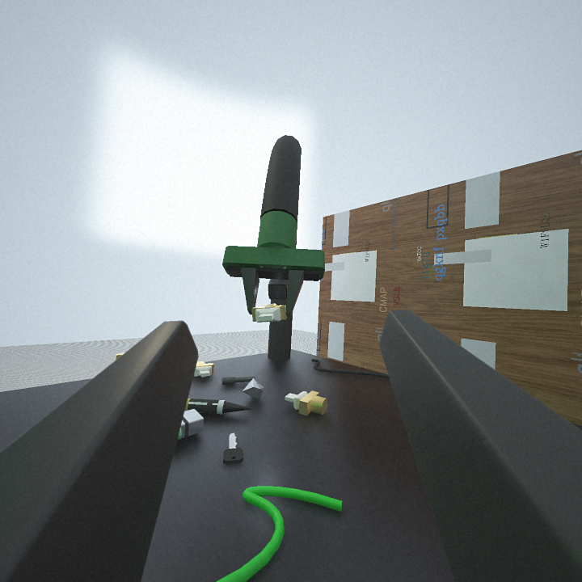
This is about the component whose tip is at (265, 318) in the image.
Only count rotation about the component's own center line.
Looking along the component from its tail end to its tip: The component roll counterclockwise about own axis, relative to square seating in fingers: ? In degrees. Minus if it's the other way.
-7.1
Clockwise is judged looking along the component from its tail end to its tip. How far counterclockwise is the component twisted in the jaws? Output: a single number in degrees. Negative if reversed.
-7.1
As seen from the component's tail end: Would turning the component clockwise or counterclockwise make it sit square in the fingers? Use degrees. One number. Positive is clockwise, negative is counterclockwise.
-7.1
